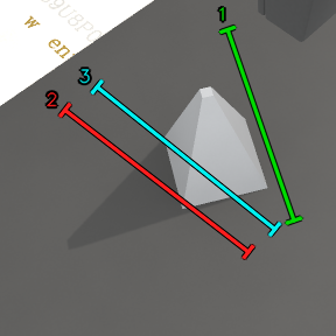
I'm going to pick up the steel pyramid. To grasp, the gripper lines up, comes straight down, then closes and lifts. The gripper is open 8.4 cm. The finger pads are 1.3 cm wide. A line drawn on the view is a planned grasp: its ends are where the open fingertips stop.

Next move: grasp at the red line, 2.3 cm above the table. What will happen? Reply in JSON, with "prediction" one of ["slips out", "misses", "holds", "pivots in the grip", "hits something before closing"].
{"prediction": "misses"}
